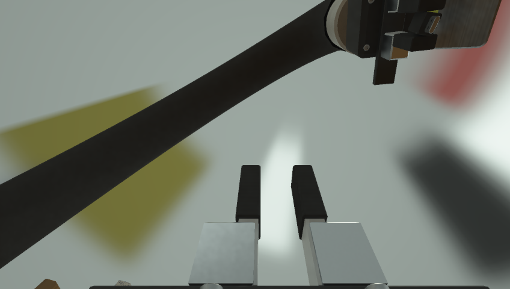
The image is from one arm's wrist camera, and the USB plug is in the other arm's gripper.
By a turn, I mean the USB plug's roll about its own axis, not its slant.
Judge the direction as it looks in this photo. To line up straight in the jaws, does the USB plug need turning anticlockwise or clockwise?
Anticlockwise
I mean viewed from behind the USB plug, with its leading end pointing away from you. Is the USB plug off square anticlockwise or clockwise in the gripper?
Anticlockwise
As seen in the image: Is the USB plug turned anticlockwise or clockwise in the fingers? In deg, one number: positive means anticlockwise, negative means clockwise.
-15
